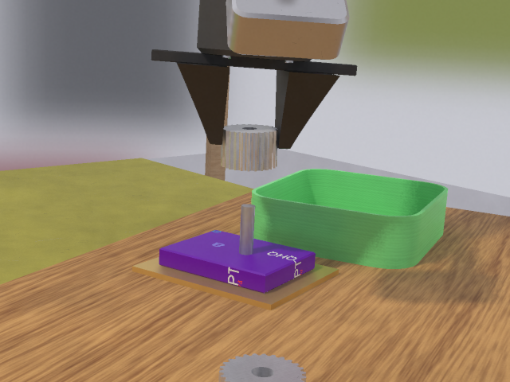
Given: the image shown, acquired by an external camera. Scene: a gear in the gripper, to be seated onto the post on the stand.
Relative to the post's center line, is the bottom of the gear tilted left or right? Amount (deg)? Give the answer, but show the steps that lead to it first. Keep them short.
Bottom at (248, 165)
20 mm back along its center line: (249, 130)
If it were straight, that would be at (250, 130)
The difference has a component of 1.1 px left
At about 1.77 px/mm, that's 1.1 / 1.77 = 0.6 mm
Its tail end leans asin(0.6 / 20) = 2° that way, so its bottom points right
=> 2° right
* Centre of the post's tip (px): (248, 205)
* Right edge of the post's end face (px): (255, 206)
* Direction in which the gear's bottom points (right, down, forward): [-0.02, 0.97, 0.24]
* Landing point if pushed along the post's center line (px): (246, 207)
